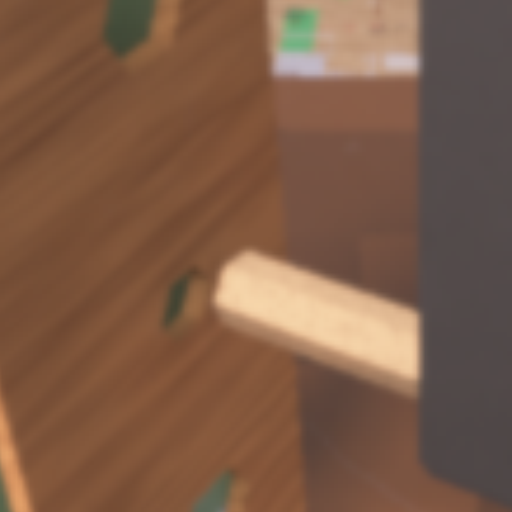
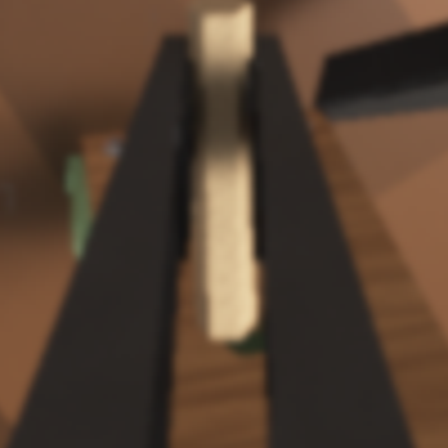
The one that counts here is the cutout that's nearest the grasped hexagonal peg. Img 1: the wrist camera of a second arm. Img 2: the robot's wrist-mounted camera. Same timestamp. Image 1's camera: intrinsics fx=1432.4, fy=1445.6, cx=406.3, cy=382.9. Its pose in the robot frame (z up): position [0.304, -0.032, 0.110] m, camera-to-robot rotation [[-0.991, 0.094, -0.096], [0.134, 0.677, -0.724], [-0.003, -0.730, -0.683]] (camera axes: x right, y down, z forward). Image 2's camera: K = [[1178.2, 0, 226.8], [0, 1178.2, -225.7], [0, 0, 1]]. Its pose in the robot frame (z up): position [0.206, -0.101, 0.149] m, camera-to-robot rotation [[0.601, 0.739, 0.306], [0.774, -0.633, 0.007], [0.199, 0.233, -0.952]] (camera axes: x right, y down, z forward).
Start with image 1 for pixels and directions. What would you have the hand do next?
Turn the grasped hexagonal peg 12° counterclockwise, as seen from its tail end. Shift the grasped hexagonal peg 0.003 m toward the bottom of the picture and 0.002 m to the near side. Then push it straight in.
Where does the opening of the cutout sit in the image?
x=185, y=304
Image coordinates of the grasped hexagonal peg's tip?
x=236, y=287
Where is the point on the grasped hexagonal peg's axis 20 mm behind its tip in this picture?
x=408, y=352
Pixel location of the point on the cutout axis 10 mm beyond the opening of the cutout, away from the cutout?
x=268, y=336
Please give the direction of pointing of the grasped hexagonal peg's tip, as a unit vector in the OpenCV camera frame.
[-0.87, -0.33, 0.36]
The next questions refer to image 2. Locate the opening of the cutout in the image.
x=249, y=336
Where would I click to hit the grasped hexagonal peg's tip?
x=225, y=321
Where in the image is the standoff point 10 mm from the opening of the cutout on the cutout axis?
x=248, y=271
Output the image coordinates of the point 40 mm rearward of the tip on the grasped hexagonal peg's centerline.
x=220, y=43
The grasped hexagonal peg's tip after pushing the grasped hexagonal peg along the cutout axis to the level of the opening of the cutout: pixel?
x=225, y=346
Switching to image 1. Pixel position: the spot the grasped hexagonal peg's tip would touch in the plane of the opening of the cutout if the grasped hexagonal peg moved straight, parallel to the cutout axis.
x=204, y=275
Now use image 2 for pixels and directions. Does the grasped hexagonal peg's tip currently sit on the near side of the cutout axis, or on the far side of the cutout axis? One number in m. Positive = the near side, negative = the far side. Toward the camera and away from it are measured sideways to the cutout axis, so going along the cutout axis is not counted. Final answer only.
+0.002
